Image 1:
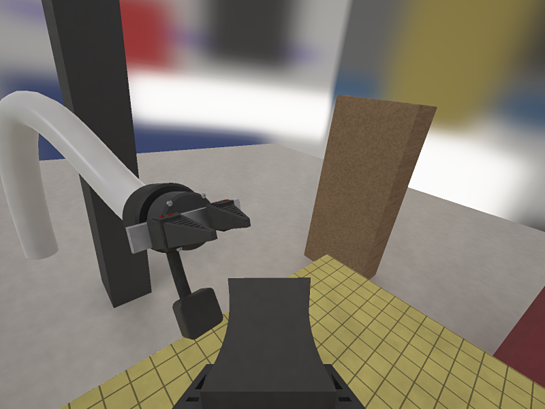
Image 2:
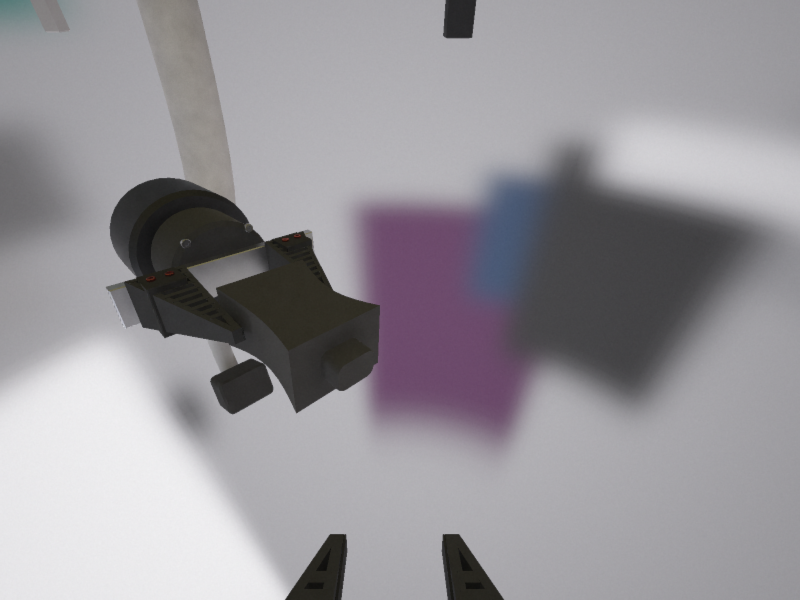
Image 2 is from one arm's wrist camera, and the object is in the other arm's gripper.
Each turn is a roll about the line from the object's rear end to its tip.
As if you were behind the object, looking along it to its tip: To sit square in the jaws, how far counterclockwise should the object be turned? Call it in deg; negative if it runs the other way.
-1
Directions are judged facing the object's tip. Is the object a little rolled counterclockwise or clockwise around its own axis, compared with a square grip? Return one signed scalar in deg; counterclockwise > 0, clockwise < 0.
-1
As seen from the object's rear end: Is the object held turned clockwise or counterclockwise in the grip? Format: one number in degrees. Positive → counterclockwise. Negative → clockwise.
1
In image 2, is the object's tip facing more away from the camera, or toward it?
Toward
